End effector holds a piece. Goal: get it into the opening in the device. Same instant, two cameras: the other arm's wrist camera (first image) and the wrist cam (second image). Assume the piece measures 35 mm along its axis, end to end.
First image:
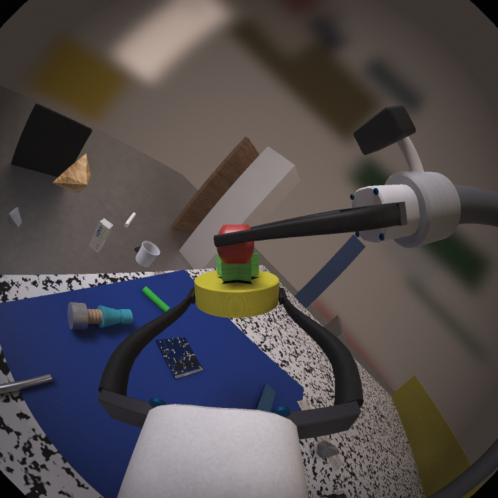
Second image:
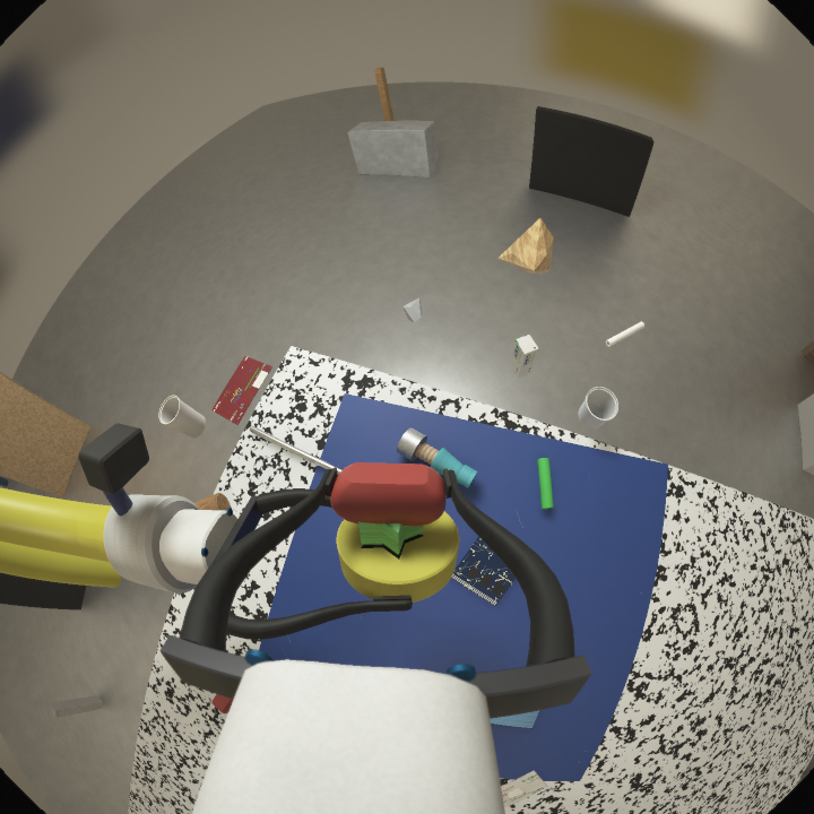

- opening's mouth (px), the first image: (237, 278)
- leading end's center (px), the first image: (237, 276)
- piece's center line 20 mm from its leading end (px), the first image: (237, 247)
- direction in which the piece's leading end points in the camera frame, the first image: [0.00, 0.99, 0.12]
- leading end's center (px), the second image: (390, 532)
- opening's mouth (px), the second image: (390, 535)
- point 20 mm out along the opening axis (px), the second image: (389, 503)
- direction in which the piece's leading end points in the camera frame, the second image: [0.00, 0.91, 0.41]
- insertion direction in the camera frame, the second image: [0.00, 0.91, 0.42]
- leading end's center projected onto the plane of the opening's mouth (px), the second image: (390, 534)
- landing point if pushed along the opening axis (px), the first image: (237, 278)
